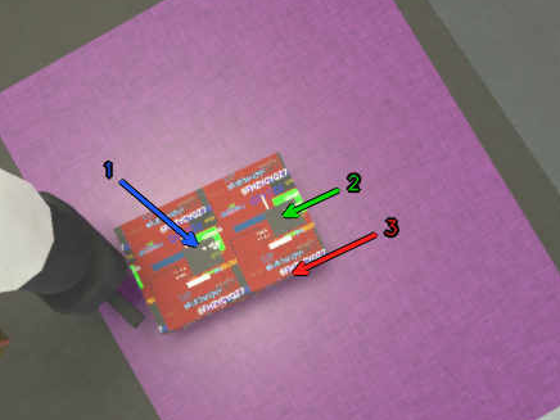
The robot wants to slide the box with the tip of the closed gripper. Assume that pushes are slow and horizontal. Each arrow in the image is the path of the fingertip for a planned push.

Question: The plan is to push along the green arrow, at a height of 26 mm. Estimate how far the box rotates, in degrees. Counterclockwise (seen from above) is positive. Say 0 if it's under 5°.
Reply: 0
